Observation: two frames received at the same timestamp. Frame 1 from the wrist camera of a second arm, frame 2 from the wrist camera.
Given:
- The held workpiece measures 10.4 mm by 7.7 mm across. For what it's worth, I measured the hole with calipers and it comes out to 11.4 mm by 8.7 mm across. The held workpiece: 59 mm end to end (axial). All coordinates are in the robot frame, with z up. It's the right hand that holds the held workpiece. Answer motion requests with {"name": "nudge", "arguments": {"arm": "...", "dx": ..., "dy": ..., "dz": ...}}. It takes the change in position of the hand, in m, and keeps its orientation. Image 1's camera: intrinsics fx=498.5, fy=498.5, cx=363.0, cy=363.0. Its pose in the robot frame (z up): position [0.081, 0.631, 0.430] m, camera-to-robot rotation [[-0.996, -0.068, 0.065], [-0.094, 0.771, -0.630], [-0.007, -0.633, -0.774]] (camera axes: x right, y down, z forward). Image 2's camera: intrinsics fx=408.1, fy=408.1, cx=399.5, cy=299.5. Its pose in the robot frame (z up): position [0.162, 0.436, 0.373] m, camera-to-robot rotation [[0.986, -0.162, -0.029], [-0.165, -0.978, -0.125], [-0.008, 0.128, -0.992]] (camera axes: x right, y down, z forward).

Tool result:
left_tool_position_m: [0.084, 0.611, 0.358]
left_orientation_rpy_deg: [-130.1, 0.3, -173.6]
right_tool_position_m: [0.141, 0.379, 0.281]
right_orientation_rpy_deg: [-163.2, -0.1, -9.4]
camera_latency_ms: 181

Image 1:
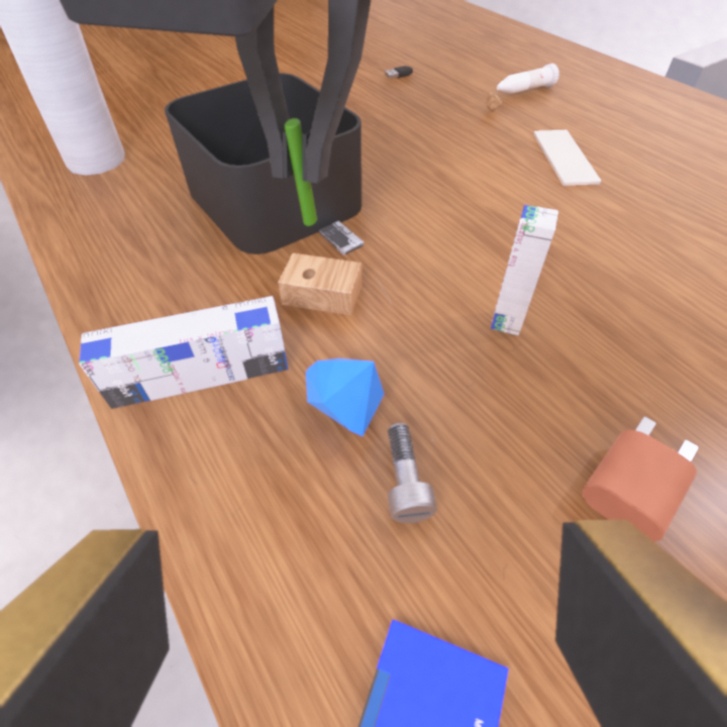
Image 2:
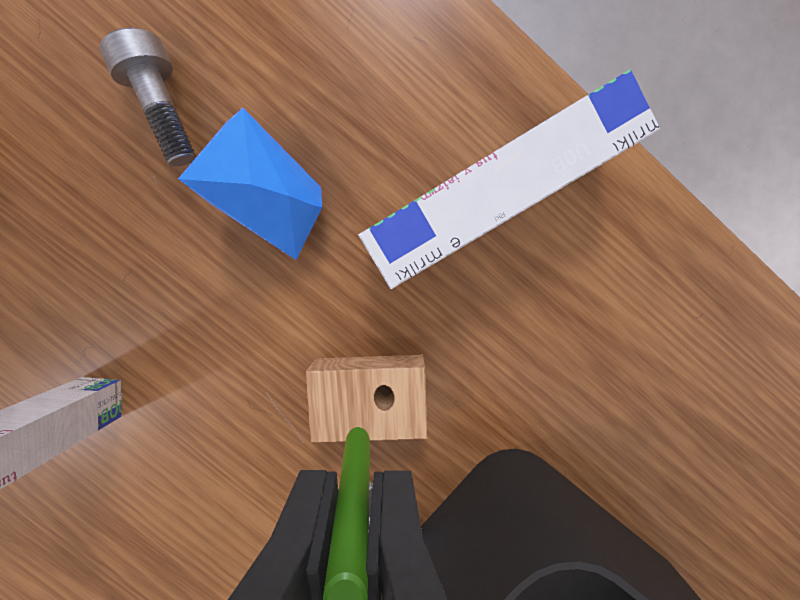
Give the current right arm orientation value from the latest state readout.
[-163.2, -0.1, -9.4]
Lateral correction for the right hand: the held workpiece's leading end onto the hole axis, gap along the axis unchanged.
{"name": "nudge", "arguments": {"arm": "right", "dx": 0.006, "dy": -0.004, "dz": 0.000}}
